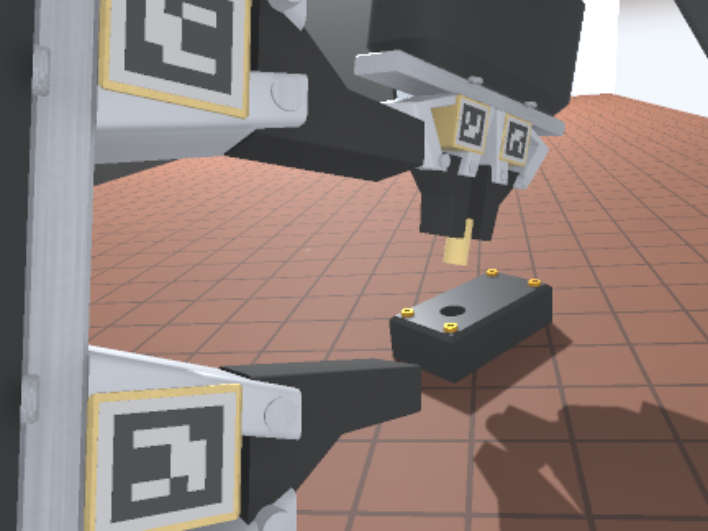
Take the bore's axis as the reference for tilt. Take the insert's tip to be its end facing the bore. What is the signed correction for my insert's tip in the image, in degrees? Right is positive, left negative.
11.5°

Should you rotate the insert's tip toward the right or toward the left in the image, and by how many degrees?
Toward the right, 11.5°

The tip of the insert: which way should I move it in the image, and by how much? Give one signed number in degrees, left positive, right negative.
-11.5°

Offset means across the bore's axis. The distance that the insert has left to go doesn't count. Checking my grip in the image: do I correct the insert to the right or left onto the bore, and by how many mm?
Left, 2 mm

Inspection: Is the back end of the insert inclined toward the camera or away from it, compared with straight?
The back end is inclined 14.5° away from the camera.

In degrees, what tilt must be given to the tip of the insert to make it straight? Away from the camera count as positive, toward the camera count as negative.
+14.5°
